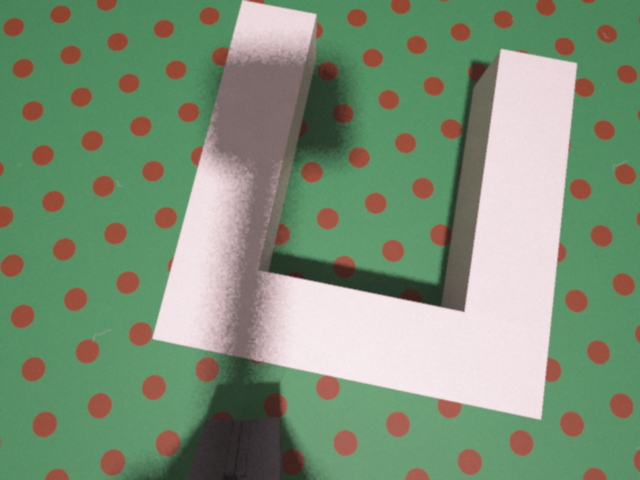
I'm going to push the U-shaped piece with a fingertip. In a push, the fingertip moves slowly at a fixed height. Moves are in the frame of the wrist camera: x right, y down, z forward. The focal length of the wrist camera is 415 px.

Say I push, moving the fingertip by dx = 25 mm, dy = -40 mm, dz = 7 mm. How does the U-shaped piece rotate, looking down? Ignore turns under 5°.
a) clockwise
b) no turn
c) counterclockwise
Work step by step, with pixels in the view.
The push goes from (244, 430) to (331, 287).
In the view, it goes mostly up.
The center of mass is at (368, 229).
The push's line passes through the center of mass.
Pushing up, through the center of mass, slides it with almost no turn.
Answer: b

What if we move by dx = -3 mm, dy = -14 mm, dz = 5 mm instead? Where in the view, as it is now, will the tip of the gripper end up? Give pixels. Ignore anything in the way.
(236, 375)
